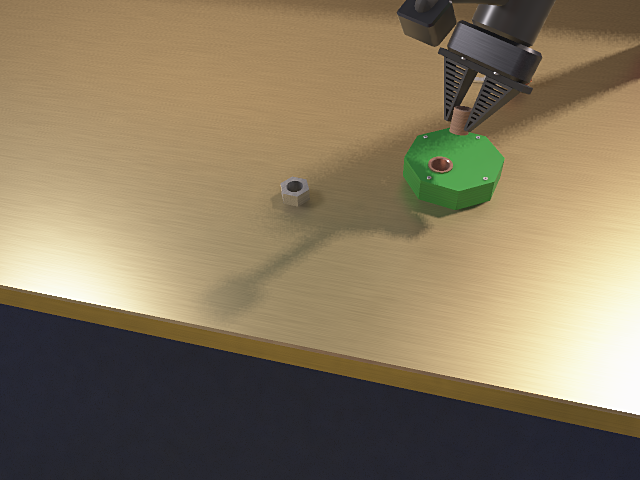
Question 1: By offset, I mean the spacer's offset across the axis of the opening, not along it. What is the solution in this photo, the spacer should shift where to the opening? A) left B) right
A
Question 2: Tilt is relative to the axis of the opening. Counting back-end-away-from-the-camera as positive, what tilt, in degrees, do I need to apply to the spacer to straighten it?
-19.2 degrees
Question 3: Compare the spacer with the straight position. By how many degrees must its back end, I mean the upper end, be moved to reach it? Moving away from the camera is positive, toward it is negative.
-19.2°
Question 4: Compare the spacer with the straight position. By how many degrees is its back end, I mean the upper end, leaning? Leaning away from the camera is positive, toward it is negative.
+19.2°
